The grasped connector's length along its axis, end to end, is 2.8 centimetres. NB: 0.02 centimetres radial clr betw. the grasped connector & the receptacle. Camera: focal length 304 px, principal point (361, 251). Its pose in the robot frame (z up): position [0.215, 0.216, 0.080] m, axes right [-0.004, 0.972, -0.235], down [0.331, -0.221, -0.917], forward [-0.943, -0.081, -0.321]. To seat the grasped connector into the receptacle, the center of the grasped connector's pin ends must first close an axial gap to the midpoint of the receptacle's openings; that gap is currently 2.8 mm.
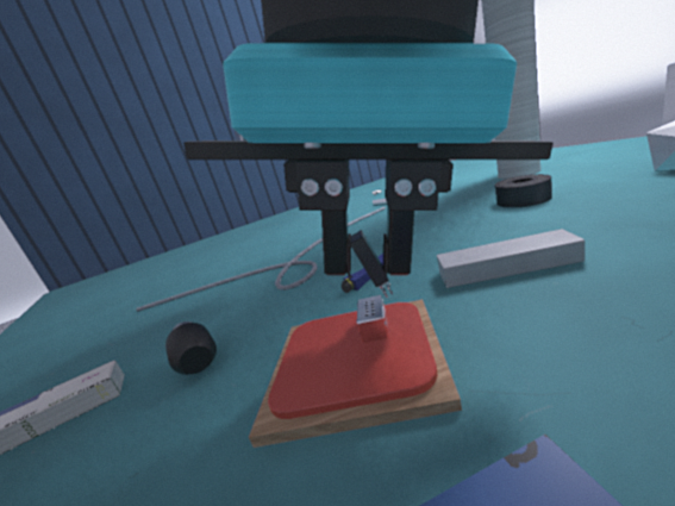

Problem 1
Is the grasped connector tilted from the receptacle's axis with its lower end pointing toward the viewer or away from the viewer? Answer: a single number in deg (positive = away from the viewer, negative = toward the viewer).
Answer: -3.3
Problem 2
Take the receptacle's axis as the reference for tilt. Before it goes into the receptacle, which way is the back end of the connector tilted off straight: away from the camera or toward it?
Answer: The back end is tilted 3.3° away from the camera.
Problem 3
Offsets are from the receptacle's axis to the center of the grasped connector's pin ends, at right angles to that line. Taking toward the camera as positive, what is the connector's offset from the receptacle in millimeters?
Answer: -6 mm
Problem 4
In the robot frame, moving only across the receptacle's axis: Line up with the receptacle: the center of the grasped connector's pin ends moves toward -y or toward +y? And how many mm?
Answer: -y, 9 mm
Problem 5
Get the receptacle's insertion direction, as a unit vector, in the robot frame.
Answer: [0.00, 0.00, -1.00]
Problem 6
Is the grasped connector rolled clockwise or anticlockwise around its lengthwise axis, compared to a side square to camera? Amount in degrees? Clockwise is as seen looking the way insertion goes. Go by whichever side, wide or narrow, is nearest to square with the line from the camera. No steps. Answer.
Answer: clockwise, 5.1 degrees
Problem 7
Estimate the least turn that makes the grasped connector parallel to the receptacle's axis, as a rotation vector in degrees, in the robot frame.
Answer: [-16, 2, 0]
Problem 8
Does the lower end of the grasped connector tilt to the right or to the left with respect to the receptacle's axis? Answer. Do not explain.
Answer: right
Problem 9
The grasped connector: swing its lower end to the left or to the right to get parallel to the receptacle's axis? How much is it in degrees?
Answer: left, 16.2 degrees
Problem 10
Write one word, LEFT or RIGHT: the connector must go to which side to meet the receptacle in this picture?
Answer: LEFT
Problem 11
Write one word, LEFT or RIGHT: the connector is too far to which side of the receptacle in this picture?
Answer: RIGHT
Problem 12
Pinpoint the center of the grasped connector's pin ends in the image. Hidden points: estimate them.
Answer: (388, 290)
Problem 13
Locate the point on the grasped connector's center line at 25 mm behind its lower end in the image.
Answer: (358, 241)
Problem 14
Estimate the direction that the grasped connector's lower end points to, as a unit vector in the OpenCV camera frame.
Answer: [0.50, 0.83, 0.25]
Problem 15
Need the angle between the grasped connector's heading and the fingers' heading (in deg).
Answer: 30.3 degrees
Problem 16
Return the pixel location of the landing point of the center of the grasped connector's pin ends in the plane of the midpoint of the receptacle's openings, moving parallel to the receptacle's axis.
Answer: (389, 296)
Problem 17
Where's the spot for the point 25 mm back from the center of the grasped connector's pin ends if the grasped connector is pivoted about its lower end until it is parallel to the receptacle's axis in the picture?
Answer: (375, 235)
